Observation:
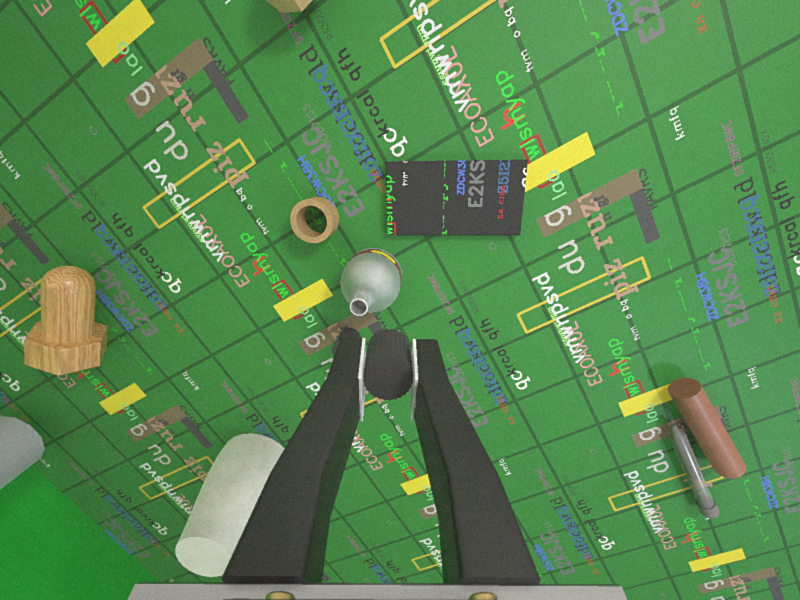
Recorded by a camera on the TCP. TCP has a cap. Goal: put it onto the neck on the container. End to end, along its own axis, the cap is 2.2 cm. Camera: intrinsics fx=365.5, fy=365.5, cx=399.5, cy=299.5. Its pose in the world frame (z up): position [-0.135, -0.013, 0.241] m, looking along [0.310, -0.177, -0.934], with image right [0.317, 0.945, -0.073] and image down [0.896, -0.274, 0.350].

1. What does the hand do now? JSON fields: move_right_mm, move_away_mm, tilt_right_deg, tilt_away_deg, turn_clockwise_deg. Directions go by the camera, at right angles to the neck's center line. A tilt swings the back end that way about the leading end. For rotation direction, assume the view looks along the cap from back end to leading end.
{"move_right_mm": -19.0, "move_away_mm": 12.7, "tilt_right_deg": -5, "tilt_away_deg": 2, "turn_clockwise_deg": 0}
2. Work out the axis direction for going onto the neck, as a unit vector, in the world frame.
[0.00, 0.00, -1.00]
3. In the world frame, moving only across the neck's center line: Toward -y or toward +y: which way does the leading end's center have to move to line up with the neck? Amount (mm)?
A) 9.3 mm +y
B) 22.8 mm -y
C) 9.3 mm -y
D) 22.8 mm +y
B
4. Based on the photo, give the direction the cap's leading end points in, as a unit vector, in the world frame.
[-0.03, -0.08, -1.00]
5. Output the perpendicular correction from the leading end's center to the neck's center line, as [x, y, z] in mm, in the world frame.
[-1.6, -22.8, 0.0]
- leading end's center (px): (388, 348)
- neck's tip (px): (358, 307)
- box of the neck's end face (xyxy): [349, 298, 368, 316]
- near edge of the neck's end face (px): (361, 299)
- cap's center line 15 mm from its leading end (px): (388, 368)
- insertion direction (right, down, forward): [0.07, -0.35, 0.93]
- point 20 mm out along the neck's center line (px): (351, 322)
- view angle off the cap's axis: 28 degrees
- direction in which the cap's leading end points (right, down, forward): [-0.02, -0.35, 0.94]
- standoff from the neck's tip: 55.7 mm
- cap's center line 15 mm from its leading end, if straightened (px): (384, 368)
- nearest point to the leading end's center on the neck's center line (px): (333, 359)
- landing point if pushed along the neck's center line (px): (399, 298)
